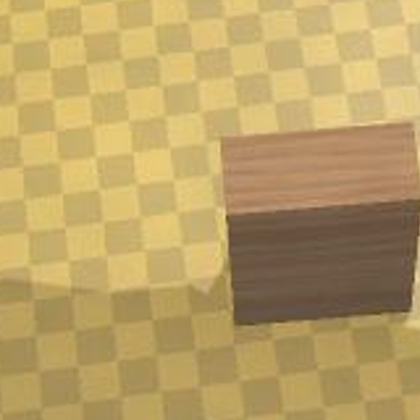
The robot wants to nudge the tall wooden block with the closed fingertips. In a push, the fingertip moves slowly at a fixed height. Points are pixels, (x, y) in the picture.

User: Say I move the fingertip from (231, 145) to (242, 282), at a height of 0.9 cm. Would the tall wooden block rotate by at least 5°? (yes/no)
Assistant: yes
